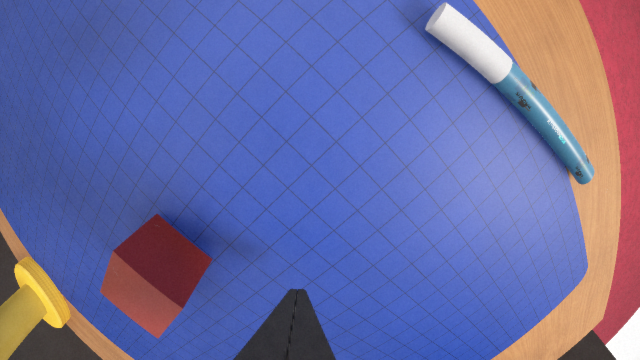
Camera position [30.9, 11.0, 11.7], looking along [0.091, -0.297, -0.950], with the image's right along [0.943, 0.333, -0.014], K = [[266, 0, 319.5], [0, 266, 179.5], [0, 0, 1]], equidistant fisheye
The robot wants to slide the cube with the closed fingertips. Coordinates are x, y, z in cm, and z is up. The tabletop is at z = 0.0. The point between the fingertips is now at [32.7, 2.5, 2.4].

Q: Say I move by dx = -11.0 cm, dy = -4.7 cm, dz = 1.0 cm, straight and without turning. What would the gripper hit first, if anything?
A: The cube
